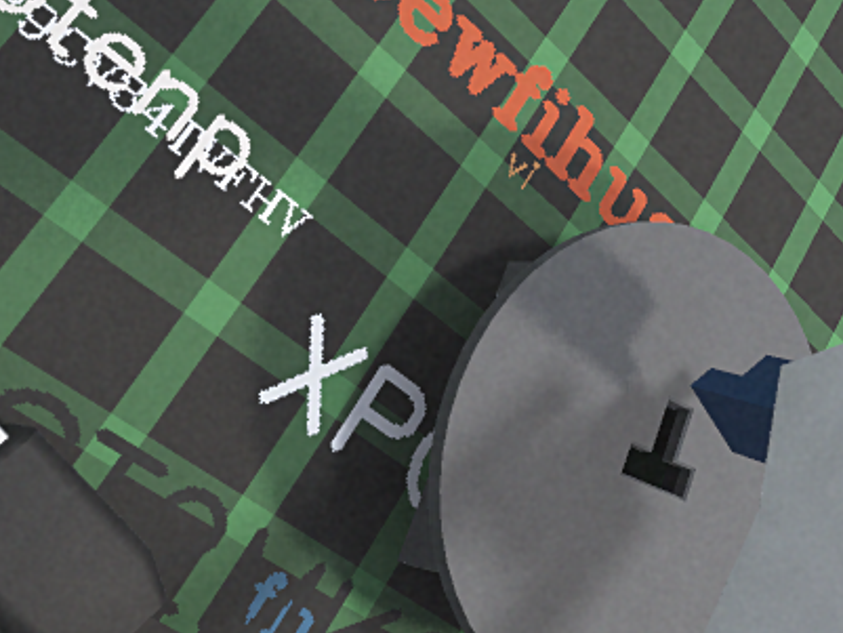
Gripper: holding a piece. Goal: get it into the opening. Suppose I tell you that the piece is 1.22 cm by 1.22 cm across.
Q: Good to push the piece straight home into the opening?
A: Not yet. Swing the piece's back end 6° up in the image and 12° away from the camera, pivoting on its tip. Twist it 30° counterclockwise, as seen from its back end. Move the piece 8.7 mm down in the image and 0.8 mm toward the camera. Then push it straight in.
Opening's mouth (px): [667, 445]
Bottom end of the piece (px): [742, 392]
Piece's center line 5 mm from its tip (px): [761, 397]

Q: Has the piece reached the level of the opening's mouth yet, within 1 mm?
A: No
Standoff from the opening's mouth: 13.6 mm
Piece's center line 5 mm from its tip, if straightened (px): [767, 394]
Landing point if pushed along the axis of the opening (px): [679, 386]
